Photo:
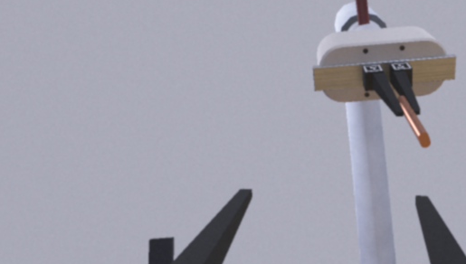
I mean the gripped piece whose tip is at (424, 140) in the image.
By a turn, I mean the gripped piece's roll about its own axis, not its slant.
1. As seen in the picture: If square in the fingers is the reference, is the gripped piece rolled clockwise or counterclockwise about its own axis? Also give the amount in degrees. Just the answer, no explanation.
counterclockwise, 16°
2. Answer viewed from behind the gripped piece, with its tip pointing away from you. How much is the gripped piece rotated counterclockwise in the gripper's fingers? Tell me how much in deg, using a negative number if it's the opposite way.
-16
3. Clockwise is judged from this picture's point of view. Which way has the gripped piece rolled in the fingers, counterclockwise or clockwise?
counterclockwise
